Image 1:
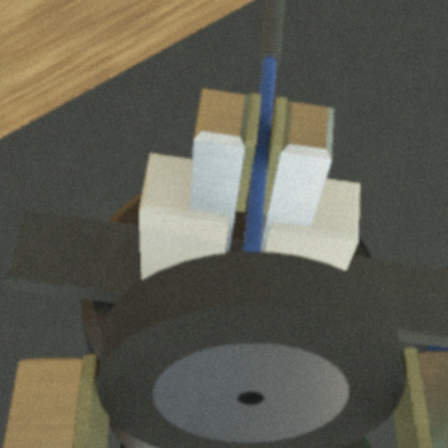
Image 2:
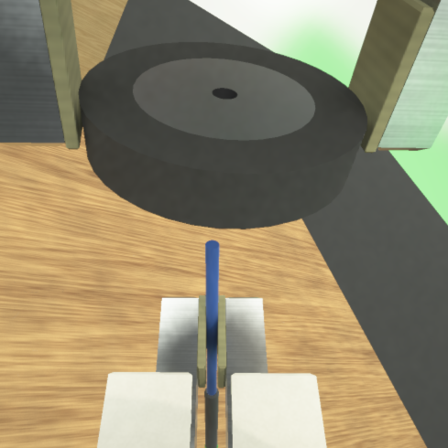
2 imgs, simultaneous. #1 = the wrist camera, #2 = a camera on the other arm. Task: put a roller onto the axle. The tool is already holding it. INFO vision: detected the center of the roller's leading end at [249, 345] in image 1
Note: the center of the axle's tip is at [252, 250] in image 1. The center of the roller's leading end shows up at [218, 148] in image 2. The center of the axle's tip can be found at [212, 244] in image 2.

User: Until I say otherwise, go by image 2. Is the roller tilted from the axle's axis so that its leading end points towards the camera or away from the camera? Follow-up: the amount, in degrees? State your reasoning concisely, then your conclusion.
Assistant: Leading end at [218, 148]
10 mm back along its center line: [224, 93]
If it were straight, that would be at [219, 92]
The difference has a component of 1.3 px towards the camera
At about 2.23 px/mm, that's 1.3 / 2.23 = 0.6 mm
Its tail end leans asin(0.6 / 10) = 3° that way, so its leading end points away from the camera
Answer: away, 3°
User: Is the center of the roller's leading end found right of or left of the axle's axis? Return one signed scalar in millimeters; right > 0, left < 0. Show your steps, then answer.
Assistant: Leading end at [218, 148], axle at [212, 244]
Gap along the axis ≈ 22.3 mm
Pushed straight on, it lands at [216, 243]
Its miss has a component of 4.6 px right
Scale that way ≈ 4.49 px/mm
Offset = 4.6 / 4.49 = 1.0 mm
Answer: 1.0
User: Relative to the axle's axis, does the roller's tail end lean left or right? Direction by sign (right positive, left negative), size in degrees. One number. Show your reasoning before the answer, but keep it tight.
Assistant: Leading end at [218, 148]
10 mm back along its center line: [224, 93]
If it were straight, that would be at [219, 92]
The difference has a component of 5.5 px right
At about 5.97 px/mm, that's 5.5 / 5.97 = 0.9 mm
Its tail end leans asin(0.9 / 10) = 5° that way, so its leading end points left
Answer: 5
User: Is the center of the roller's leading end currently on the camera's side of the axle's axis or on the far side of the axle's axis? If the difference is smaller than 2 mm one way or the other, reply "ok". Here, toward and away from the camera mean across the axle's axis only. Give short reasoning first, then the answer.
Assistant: Image 2: leading end at [218, 148], axle at [212, 244]
Image 1: leading end at [249, 345], axle at [252, 250]
Let g be the gap along the axis, d the offset away from image 2's camera, and s the offset to the right in image 2
s ≈ 1.0 mm
In image 2 it looks 17.7 mm out along the axis: 0.78 g + 0.63 d = 17.7
In image 1 it looks 15.3 mm out along the axis: 0.7 g - 0.71 d + 0.05 s = 15.3
Solving: g = 22.3 mm, d = 0.5 mm
Answer: ok
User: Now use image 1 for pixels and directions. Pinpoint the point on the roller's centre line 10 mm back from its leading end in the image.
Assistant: [250, 397]
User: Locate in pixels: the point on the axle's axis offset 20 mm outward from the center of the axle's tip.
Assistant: [244, 335]
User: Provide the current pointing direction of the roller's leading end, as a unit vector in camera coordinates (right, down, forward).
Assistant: [-0.01, -0.84, 0.54]
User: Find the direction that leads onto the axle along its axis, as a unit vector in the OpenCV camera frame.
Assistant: [0.07, -0.80, 0.59]
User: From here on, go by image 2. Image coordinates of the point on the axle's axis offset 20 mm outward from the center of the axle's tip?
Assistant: [212, 161]
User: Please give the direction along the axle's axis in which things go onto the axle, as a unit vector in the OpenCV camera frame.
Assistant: [0.01, 0.70, 0.71]
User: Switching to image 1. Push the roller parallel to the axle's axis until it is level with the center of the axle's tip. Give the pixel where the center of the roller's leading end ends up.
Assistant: [258, 248]
